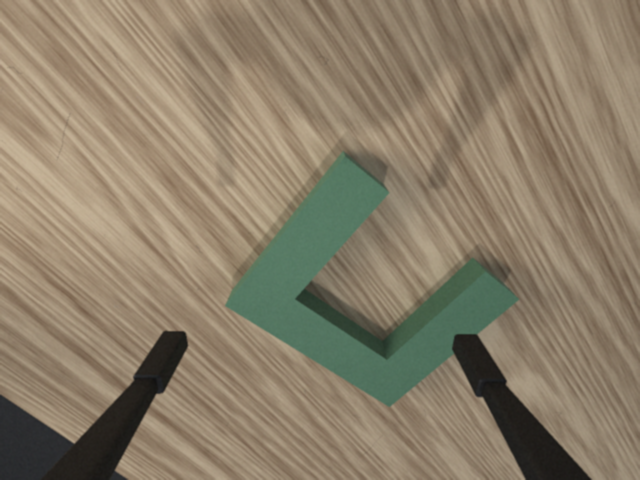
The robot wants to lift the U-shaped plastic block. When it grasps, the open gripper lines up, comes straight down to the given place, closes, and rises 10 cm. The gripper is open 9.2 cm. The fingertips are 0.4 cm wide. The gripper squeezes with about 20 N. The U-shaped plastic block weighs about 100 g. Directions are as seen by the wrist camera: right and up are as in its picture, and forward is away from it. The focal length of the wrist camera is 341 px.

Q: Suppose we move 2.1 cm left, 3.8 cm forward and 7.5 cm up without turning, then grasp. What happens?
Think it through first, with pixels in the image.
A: Open fingertips: [175, 150] and [375, 152]
Their height above the table: 0.7 cm
Way in: clear.
The fingers overlap it by 1.0 cm from their tips.
They only catch its edge, so the first finger pushes it aside.
Answer: A finger catches its edge, and pushes it aside.
